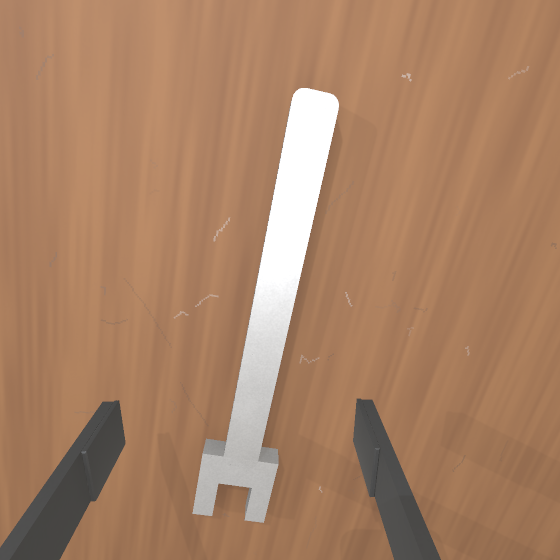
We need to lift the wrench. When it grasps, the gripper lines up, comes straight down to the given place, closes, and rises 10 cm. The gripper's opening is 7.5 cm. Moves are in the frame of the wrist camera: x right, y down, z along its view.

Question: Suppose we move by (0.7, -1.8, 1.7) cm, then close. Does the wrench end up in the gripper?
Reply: Yes

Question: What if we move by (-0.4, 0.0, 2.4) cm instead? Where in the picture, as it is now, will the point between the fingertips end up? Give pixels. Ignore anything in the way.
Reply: (236, 397)
